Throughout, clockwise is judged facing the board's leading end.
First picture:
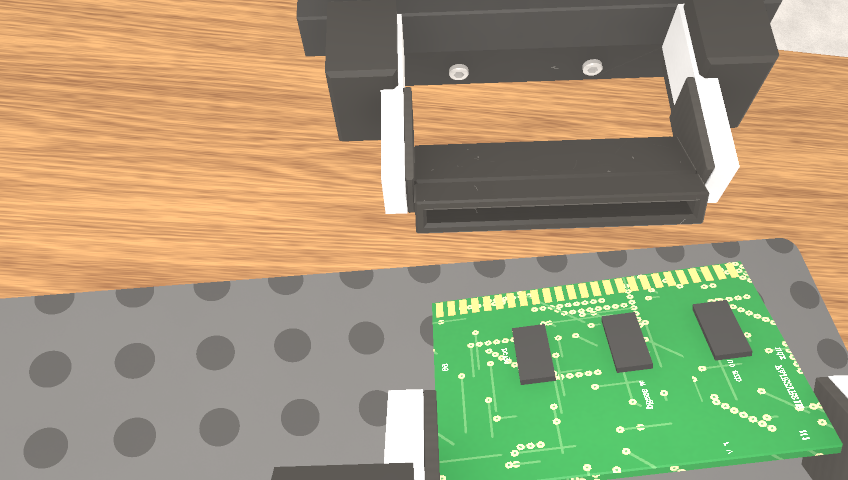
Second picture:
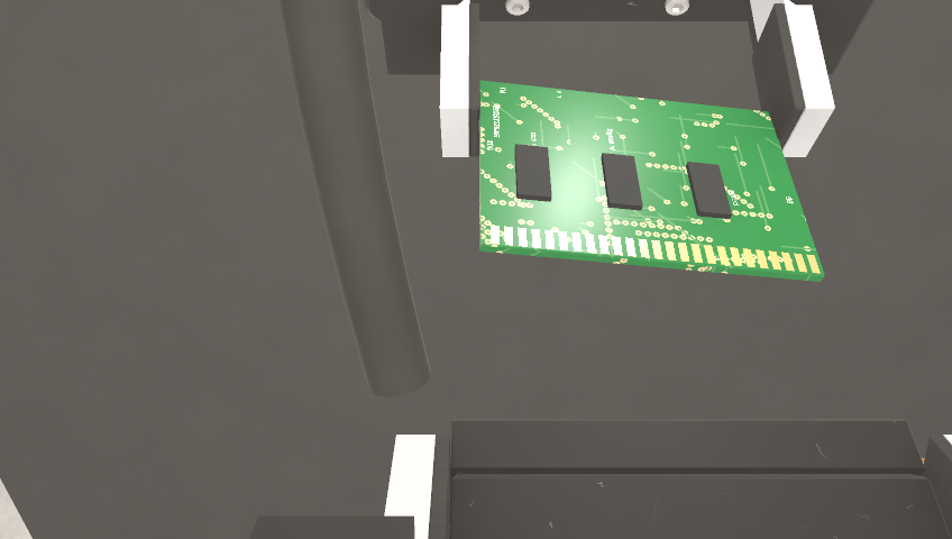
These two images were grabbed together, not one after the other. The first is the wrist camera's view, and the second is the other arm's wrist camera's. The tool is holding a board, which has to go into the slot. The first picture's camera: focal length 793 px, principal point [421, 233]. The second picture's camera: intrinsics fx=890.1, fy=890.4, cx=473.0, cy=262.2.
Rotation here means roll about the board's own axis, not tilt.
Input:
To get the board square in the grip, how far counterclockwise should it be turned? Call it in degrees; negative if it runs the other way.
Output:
8
